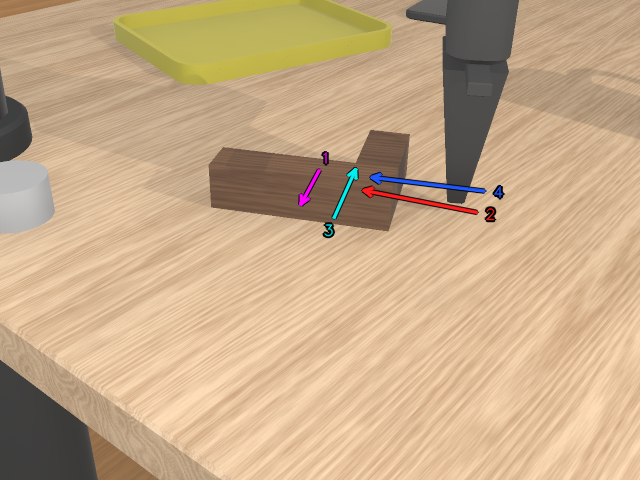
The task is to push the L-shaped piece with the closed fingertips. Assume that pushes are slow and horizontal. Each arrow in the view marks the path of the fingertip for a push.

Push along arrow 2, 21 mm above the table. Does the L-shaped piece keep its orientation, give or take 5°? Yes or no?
No

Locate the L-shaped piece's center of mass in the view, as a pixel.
[329, 181]
